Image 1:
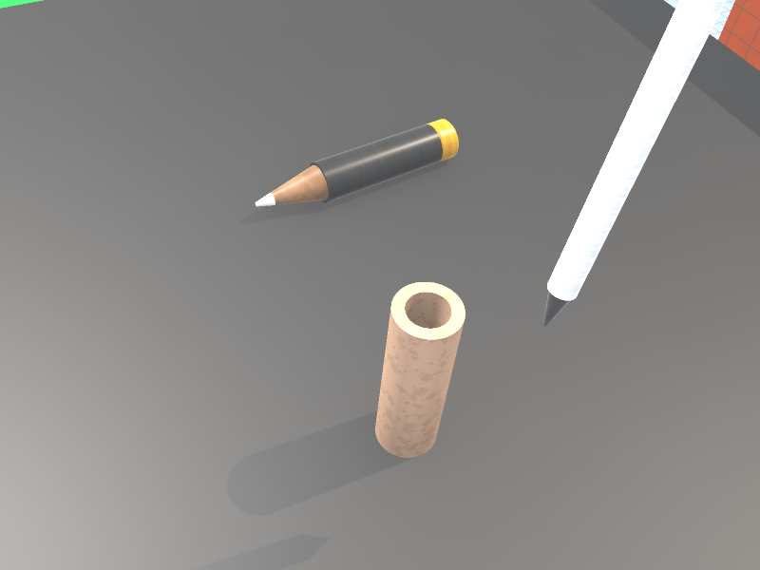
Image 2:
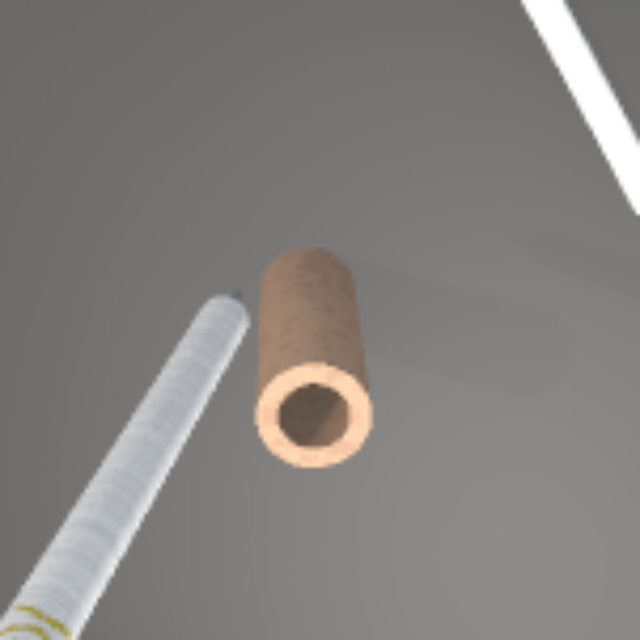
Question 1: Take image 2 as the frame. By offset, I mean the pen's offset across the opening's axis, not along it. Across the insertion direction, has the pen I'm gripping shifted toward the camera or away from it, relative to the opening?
It has shifted toward the camera.
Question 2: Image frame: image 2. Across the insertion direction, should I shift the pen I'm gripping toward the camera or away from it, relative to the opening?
I should shift it away from the camera.
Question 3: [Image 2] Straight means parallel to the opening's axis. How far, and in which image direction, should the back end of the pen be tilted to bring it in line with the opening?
10° to the right
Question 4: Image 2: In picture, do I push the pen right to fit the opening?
Yes
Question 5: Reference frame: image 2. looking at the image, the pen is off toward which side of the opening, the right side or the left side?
the left side
